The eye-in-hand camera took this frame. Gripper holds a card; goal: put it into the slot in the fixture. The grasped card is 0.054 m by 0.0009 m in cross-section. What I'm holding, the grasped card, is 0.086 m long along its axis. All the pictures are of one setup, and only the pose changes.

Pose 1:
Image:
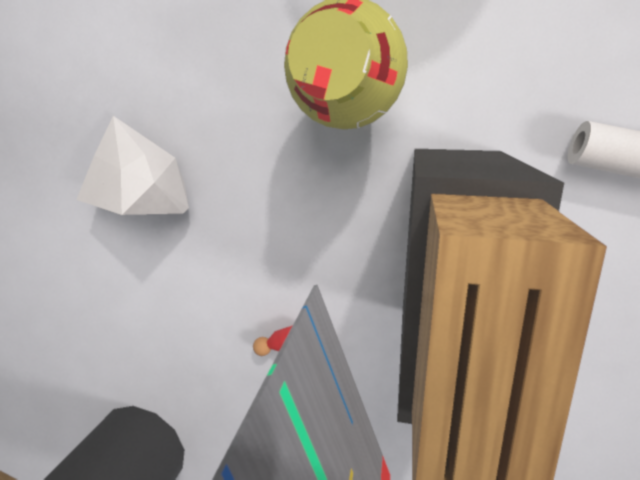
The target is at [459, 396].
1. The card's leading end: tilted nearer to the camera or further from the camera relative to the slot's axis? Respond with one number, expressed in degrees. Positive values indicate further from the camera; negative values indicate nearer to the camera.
-1.1
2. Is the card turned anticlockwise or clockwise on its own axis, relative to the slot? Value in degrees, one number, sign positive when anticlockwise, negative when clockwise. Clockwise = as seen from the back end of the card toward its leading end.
20.3
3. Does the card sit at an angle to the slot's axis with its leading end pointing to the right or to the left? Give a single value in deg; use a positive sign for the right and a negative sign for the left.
-0.1

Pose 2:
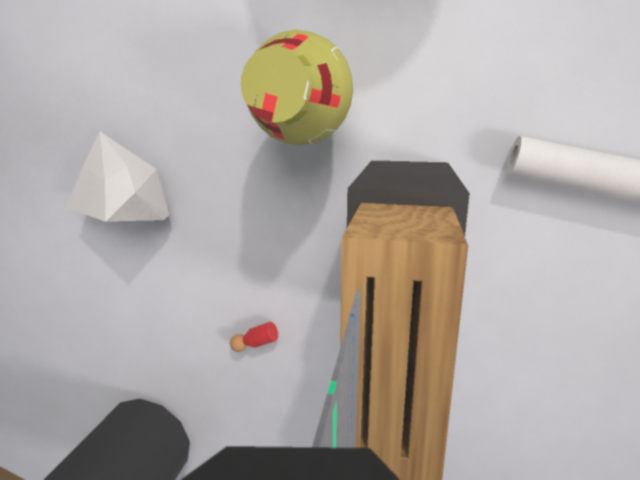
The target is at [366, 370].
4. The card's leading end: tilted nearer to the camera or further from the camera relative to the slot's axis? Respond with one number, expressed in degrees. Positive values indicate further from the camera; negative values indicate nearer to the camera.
-3.8
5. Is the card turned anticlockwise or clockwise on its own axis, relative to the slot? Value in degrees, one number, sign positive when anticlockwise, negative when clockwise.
-0.4

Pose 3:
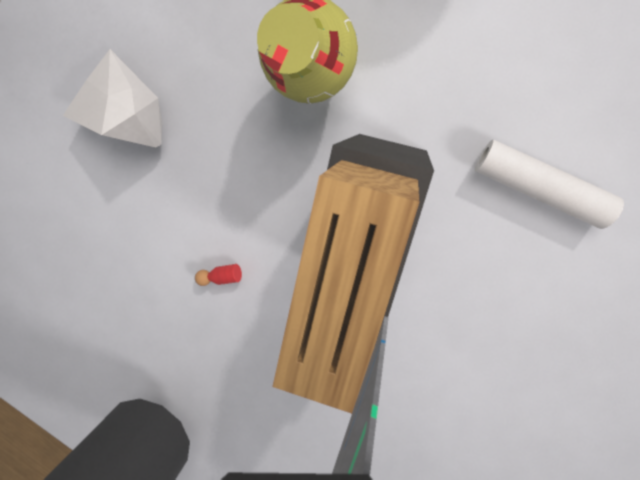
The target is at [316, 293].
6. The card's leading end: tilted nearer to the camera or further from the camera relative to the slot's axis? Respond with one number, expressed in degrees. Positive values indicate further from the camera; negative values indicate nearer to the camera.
0.0
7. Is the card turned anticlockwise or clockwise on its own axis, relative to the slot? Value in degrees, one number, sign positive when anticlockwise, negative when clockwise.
-1.1
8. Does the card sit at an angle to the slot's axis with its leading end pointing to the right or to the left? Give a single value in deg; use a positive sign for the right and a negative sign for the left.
0.0

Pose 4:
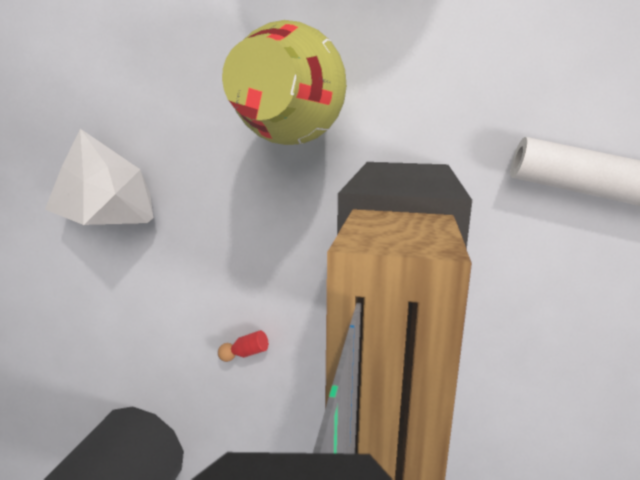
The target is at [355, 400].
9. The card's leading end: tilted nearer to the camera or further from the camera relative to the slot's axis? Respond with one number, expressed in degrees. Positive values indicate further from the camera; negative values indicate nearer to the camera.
0.0
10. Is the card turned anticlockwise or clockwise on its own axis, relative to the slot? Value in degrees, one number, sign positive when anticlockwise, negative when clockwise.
0.0
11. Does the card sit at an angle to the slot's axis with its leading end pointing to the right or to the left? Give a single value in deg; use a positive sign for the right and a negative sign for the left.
0.0

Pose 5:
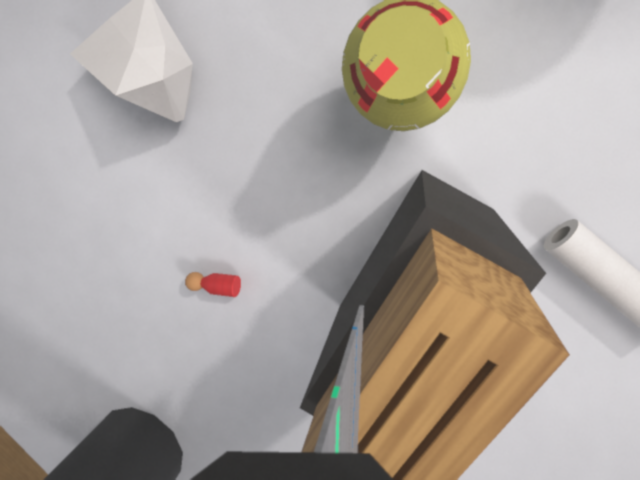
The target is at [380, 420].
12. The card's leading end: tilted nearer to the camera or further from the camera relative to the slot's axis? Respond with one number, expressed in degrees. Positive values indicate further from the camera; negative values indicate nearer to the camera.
0.2
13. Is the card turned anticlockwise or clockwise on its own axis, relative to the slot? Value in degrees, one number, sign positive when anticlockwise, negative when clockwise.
26.6
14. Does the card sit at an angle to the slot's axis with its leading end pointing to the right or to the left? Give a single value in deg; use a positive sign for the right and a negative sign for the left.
0.5

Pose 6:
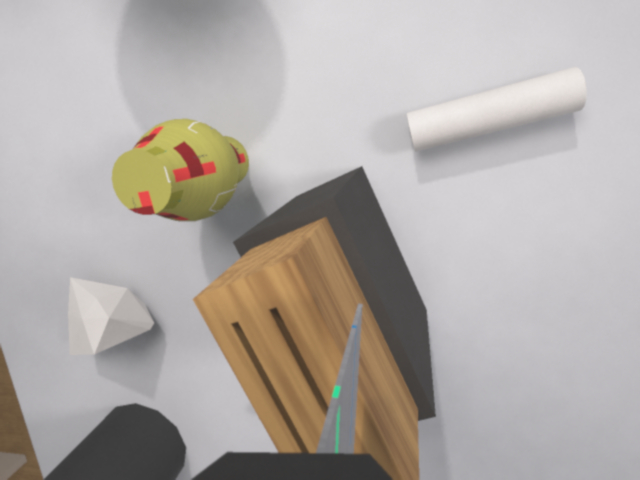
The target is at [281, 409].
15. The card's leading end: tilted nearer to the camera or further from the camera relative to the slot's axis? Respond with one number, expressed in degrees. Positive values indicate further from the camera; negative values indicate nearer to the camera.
-0.3
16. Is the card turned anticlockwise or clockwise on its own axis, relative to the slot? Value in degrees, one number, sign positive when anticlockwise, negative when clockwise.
-27.4
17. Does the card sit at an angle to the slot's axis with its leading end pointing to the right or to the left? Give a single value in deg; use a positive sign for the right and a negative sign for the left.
0.3

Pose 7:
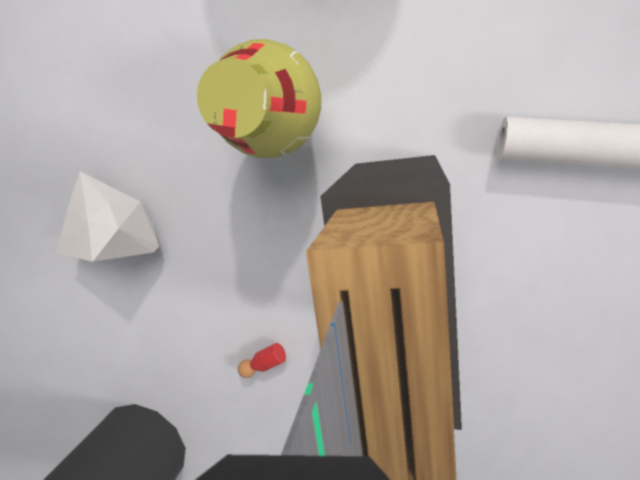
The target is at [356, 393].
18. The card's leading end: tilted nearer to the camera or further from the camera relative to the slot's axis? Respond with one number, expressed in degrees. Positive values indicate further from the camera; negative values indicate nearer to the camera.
-0.2
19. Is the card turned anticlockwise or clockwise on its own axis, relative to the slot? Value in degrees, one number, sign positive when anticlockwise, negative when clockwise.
0.0
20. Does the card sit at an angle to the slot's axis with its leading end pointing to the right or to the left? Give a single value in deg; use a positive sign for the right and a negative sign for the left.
-0.1
